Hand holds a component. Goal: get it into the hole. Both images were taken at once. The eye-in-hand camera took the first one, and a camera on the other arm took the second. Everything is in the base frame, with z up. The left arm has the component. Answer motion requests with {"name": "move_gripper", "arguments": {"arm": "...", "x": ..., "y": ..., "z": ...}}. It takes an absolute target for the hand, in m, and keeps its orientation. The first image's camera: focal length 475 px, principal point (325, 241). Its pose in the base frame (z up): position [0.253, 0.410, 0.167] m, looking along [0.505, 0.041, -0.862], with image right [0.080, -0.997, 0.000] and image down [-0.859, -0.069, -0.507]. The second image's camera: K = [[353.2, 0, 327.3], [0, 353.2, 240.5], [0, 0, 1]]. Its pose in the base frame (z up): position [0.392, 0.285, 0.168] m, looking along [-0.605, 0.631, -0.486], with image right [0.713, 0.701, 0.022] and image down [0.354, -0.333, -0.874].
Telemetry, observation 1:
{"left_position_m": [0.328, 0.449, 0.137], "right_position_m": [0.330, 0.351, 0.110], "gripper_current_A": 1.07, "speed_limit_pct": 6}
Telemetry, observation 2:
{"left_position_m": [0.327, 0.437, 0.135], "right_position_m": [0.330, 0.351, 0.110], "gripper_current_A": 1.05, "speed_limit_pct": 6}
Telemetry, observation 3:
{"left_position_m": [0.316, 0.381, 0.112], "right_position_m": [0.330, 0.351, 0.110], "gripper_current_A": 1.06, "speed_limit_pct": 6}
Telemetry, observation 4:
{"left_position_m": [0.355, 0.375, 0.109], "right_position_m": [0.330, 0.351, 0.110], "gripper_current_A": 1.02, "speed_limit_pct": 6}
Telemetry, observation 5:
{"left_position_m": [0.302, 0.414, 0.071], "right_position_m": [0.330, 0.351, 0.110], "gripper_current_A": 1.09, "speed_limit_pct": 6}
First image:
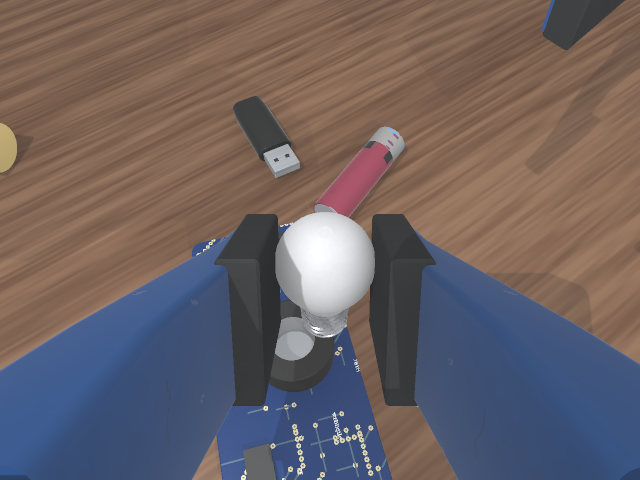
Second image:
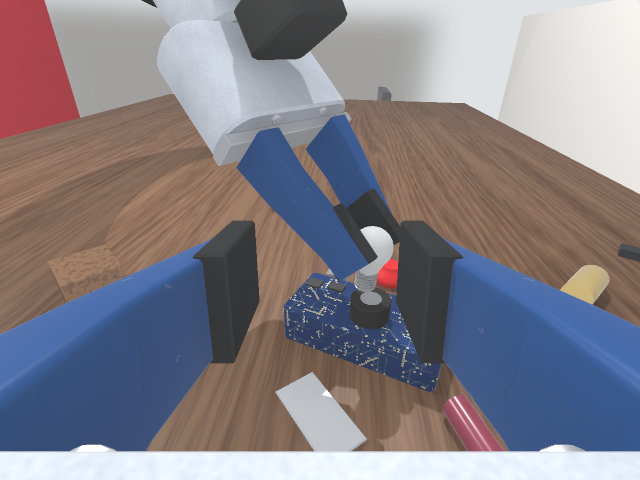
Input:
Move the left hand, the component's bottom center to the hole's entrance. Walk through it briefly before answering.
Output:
Now at [0.302, 0.414, 0.071]
Move by [-0.001, 0.009, -0.015]
x: 0.302 - 0.001 = 0.301
y: 0.414 + 0.009 = 0.423
z: 0.071 - 0.015 = 0.056
=> {"name": "move_gripper", "arguments": {"arm": "left", "x": 0.301, "y": 0.423, "z": 0.056}}
